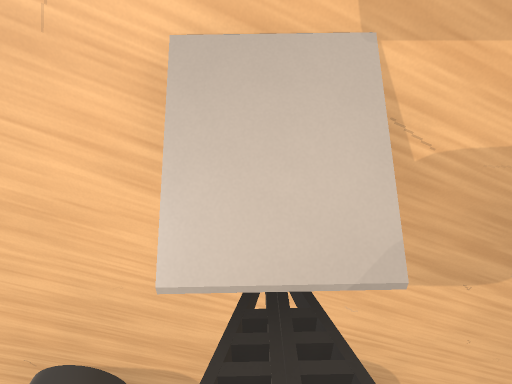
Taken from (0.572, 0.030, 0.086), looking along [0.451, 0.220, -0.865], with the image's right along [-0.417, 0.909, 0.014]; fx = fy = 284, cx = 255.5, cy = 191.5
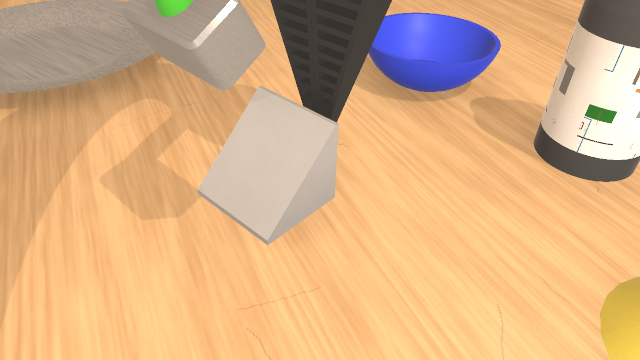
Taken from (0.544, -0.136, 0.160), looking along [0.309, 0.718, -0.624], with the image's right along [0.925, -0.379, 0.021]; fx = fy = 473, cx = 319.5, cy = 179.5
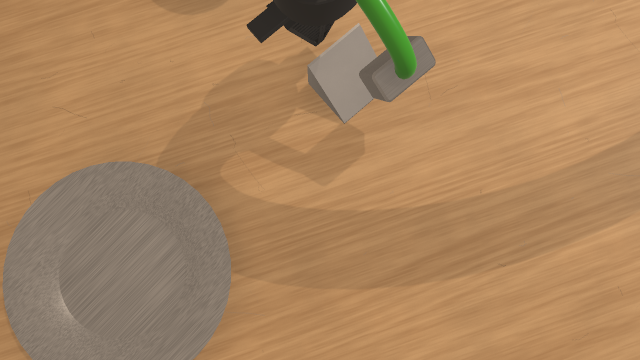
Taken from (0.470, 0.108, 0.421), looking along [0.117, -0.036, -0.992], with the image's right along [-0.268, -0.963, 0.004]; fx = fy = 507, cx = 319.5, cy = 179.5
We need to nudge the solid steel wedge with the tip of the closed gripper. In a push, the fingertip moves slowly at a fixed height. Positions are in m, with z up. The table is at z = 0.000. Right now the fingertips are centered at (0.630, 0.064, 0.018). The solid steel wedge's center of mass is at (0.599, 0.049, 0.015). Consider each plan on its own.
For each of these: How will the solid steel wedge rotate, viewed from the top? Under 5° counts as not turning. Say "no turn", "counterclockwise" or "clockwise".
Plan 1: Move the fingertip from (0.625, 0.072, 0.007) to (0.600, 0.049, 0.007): no turn
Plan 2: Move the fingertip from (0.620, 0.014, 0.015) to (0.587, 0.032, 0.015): clockwise
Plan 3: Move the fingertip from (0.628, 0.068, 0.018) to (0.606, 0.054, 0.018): no turn
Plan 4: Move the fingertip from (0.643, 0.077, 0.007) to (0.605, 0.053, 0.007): no turn
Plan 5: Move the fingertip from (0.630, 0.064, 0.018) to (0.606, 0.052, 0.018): no turn
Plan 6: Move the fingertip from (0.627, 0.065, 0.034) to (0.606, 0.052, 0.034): no turn
